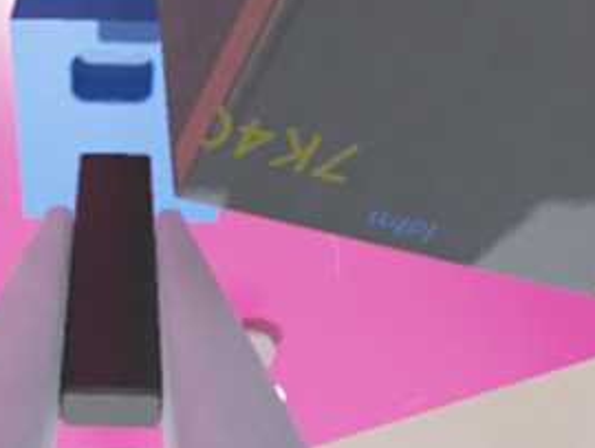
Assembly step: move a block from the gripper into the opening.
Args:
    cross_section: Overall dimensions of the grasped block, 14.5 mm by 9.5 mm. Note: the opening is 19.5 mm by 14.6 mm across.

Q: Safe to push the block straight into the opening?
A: Yes. It's lined up and straight, so slide it straight in.
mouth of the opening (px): (112, 79)
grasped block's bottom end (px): (115, 167)
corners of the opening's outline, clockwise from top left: (71, 53), (154, 55), (151, 103), (72, 101)
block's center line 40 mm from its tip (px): (111, 382)
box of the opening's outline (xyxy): [71, 53, 154, 103]
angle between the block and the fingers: 12 deg
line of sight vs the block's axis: 47 deg
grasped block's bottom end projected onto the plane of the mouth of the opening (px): (116, 78)
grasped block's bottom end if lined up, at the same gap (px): (109, 168)
